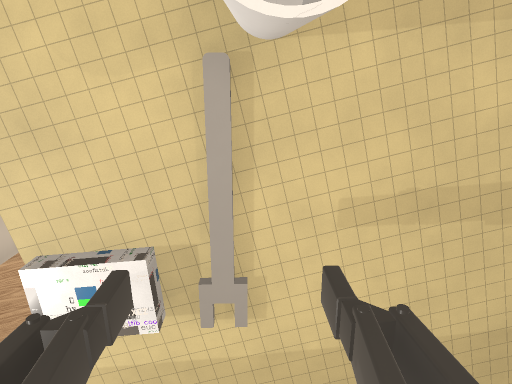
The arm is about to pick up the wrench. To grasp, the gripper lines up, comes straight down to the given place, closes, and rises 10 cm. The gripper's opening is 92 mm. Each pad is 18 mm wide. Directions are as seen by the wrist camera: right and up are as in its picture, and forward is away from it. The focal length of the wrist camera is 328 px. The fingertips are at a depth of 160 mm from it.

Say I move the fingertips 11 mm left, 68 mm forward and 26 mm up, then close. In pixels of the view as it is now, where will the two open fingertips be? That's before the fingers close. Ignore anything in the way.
(152, 221) and (286, 219)

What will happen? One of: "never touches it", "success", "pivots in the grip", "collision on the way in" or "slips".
success
